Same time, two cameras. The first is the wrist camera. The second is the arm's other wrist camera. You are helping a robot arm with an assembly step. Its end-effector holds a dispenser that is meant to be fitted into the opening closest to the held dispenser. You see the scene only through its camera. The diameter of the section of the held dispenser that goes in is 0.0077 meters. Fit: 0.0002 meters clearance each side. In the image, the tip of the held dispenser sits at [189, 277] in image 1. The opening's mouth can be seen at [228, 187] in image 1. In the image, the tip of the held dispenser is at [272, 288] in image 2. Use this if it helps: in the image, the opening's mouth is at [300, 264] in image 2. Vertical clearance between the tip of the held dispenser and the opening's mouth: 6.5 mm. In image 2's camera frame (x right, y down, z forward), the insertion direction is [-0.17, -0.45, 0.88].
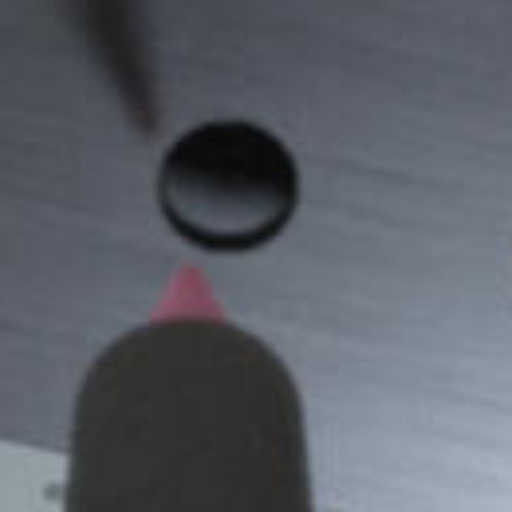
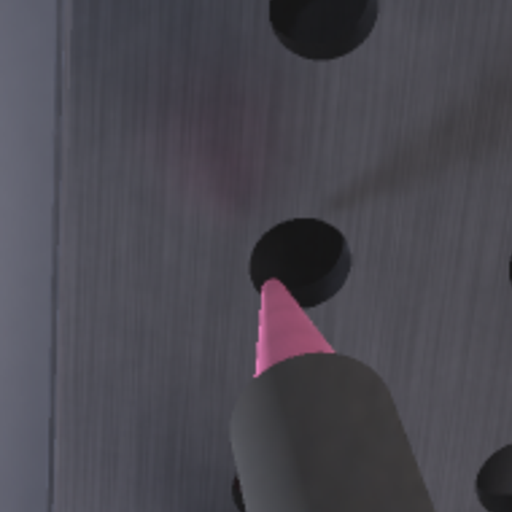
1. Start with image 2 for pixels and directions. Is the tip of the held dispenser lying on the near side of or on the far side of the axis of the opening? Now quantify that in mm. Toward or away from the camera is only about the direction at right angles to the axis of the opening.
2.4 mm to the near side
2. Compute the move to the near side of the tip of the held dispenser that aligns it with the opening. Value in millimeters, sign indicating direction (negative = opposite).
-2.4
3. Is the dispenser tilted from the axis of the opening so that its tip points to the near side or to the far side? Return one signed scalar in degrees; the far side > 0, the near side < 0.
0
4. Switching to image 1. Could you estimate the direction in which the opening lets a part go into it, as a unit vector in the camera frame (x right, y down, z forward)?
[0.04, -0.29, 0.95]
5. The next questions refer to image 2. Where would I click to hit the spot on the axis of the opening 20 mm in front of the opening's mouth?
[346, 402]
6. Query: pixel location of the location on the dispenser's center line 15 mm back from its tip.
[305, 397]
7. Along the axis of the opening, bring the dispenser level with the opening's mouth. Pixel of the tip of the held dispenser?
[260, 248]
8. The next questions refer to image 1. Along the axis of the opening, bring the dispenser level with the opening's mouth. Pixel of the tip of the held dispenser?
[190, 234]
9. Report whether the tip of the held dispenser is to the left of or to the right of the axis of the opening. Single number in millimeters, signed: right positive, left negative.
-2.1
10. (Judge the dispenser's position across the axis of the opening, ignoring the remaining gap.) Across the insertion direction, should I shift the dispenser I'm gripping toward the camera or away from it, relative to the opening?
I should shift it toward the camera.
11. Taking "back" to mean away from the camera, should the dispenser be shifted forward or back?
forward
